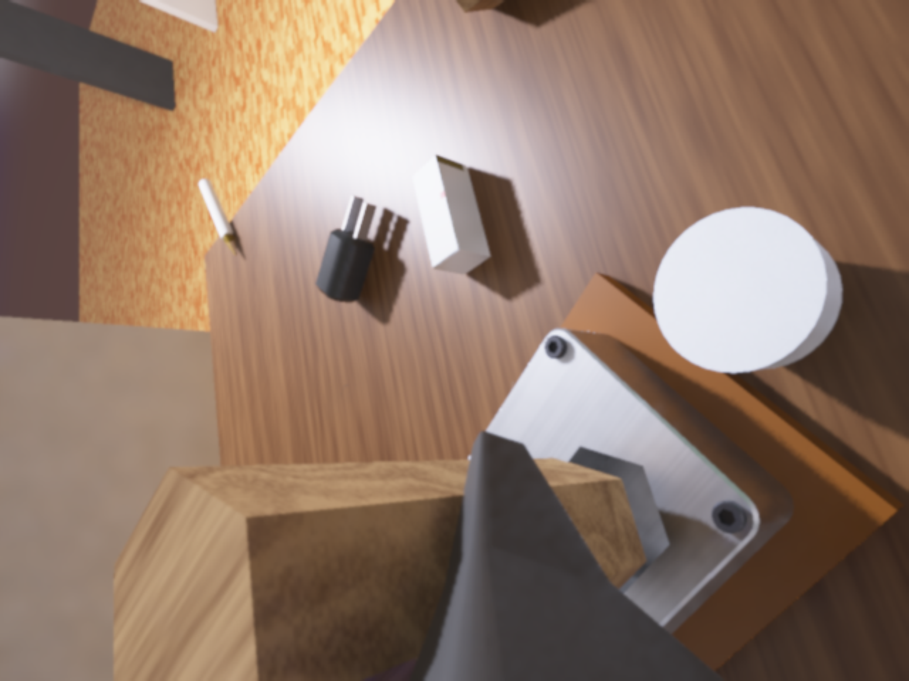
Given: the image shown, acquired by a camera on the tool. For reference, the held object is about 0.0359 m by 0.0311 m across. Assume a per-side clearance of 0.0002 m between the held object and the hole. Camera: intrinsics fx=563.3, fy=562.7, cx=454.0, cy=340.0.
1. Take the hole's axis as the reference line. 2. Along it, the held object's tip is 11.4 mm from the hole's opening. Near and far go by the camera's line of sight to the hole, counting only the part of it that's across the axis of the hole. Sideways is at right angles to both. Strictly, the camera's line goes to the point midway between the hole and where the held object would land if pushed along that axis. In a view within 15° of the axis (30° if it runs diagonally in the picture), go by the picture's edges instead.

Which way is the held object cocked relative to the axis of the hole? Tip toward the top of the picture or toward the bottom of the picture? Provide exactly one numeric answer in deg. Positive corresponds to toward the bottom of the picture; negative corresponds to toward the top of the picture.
1

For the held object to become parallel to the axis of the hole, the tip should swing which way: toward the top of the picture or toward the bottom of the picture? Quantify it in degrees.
Up, 1°

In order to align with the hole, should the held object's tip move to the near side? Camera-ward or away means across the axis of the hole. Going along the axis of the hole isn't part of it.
Yes

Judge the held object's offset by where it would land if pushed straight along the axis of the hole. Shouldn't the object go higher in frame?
Yes

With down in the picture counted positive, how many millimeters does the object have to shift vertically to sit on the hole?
-1.7 mm

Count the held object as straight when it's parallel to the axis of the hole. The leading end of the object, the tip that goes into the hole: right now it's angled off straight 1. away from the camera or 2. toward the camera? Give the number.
1

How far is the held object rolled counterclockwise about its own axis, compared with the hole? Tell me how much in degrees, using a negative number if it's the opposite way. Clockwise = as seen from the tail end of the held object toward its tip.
0

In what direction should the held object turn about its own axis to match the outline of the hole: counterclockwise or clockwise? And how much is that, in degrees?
0°

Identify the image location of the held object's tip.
(573, 531)

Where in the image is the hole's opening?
(601, 516)

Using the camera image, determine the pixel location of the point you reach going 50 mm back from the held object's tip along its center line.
(438, 564)

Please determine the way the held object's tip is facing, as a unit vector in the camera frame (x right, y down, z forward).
[0.63, 0.15, 0.77]

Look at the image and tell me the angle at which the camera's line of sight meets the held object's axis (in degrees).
28°

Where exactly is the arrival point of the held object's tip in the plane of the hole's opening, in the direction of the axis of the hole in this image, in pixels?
(600, 524)
